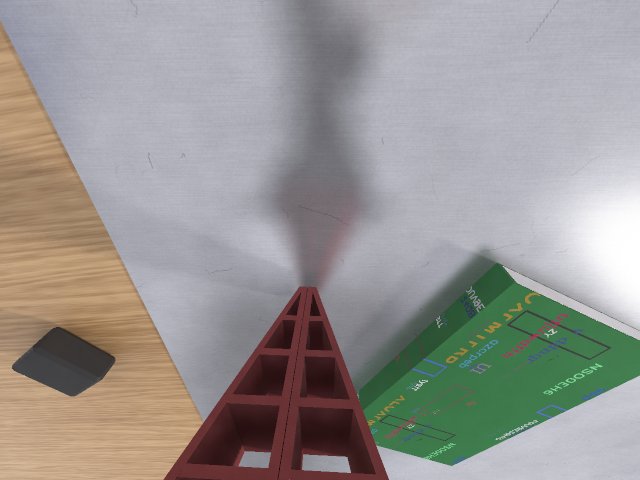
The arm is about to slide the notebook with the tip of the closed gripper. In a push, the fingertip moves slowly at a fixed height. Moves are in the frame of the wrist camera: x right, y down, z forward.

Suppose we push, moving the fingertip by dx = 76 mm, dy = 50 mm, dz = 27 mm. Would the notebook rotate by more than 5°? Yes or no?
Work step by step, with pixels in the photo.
The push goes from [308, 299] to [445, 376].
In the photo, it goes mostly right.
The center of mass is at [468, 391].
The push's line passes through the center of mass.
Pushing right, through the center of mass, slides it with almost no turn.
Answer: No

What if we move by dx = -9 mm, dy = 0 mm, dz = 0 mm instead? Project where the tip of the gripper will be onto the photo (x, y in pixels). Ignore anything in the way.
[288, 299]

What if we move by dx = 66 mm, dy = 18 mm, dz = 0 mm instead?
[451, 337]

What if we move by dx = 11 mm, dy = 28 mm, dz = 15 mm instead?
[329, 347]
